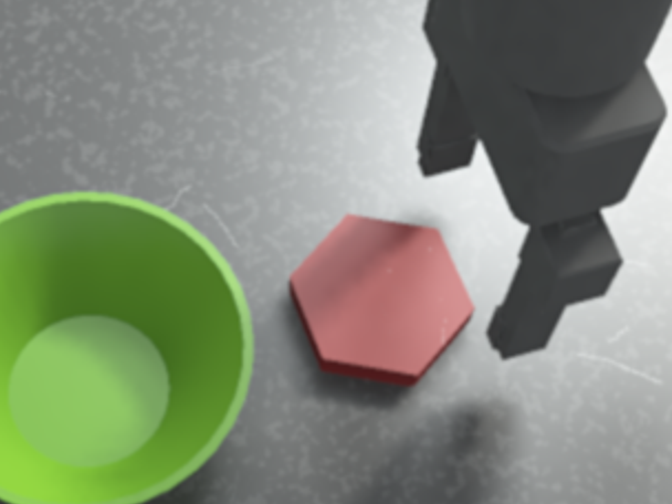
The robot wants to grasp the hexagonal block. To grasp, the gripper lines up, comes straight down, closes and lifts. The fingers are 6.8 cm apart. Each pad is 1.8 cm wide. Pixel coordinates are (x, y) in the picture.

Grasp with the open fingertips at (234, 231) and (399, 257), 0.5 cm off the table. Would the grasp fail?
Yes.
